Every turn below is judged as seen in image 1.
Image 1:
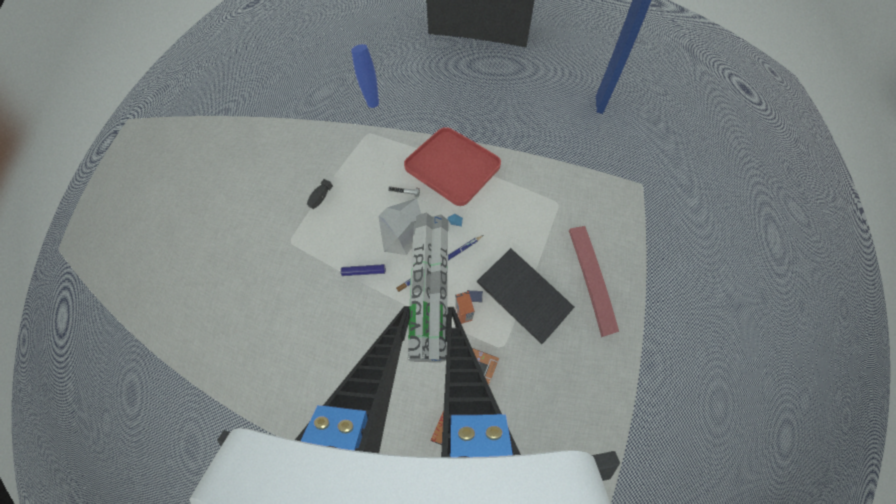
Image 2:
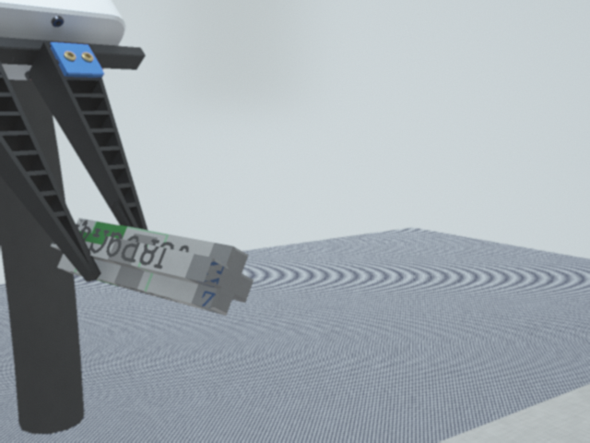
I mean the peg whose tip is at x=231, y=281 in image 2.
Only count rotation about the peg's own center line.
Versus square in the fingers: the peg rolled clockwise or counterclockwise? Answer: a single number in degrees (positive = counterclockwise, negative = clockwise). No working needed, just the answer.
+29.9
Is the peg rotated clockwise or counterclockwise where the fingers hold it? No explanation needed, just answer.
counterclockwise
